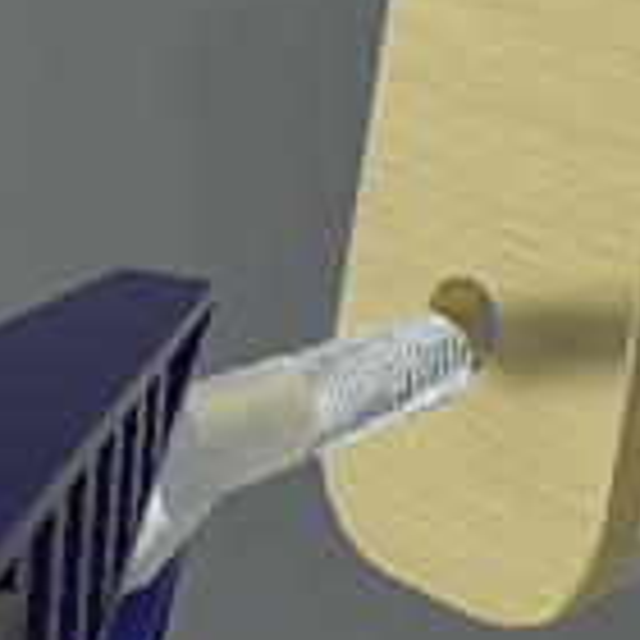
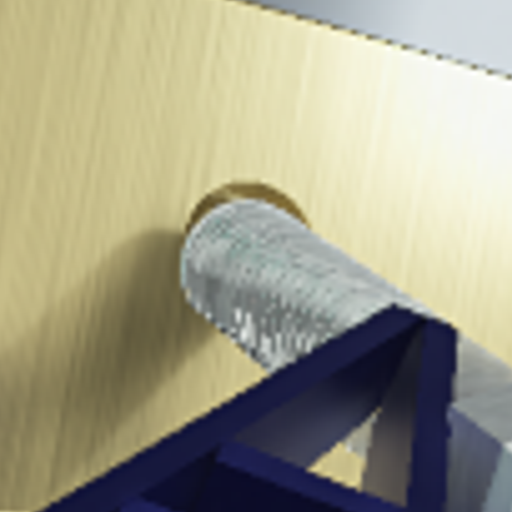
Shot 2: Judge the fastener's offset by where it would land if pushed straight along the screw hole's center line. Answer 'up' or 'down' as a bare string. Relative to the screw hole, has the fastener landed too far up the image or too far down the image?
down
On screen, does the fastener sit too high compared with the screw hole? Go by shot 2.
No
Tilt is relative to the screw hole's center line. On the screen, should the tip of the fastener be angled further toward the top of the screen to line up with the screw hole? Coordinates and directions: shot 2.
No
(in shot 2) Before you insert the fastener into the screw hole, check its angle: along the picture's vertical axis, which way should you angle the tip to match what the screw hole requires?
Down
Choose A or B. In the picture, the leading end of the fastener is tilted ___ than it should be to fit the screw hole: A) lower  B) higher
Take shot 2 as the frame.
B
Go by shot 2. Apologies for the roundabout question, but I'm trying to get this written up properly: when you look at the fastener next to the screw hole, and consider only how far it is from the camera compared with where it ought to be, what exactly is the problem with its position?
It's too close to the camera
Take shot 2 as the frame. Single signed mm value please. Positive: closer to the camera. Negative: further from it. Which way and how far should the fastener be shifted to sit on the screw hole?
-2.3
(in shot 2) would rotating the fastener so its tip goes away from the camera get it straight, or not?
no
